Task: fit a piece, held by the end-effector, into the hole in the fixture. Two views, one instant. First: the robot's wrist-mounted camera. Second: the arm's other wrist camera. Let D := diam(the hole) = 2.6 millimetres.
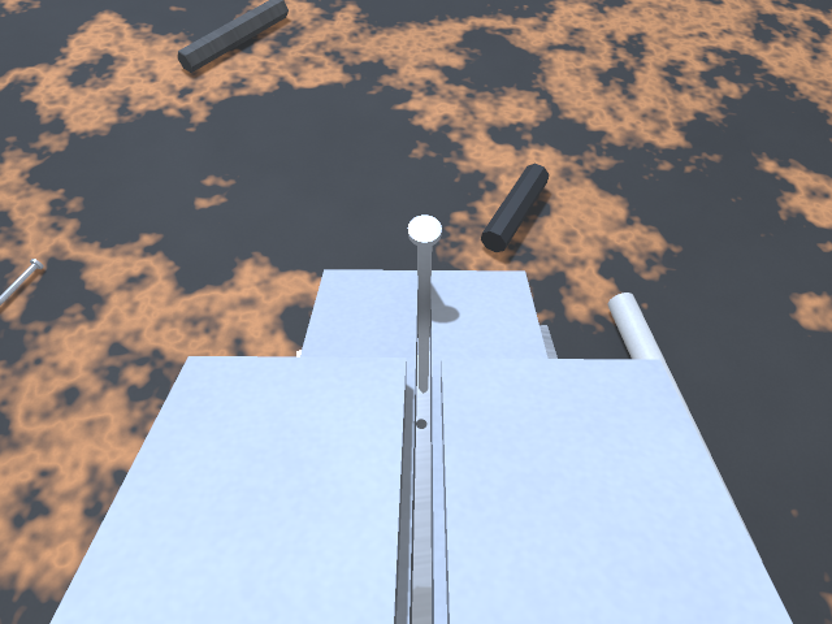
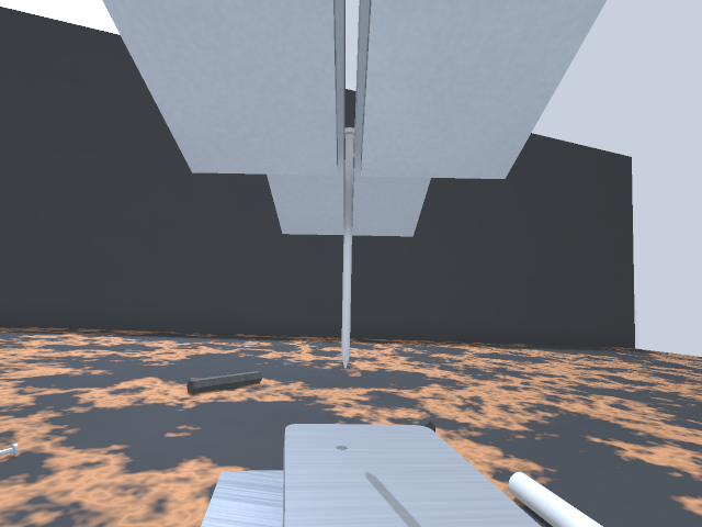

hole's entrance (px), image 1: (421, 424)
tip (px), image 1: (423, 393)
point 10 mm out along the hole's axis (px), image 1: (423, 405)
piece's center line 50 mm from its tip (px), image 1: (424, 253)
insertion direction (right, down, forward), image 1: [-0.04, 0.55, 0.83]
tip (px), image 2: (345, 368)
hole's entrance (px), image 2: (341, 447)
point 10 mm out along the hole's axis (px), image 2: (344, 402)
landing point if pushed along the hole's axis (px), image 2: (340, 448)
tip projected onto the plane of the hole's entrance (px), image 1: (419, 426)
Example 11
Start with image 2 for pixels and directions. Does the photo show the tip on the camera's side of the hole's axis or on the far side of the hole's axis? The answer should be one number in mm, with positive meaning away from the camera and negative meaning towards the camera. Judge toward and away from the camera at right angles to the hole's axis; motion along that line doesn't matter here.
-0.7
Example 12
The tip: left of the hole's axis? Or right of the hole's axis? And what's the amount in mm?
left, 0.3 mm
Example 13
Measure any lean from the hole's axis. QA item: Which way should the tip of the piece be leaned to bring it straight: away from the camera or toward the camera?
The tip should be leaned 4.4° toward the camera.
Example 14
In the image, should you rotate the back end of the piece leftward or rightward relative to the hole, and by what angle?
Rightward, 2.5°
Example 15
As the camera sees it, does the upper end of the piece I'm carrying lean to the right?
No
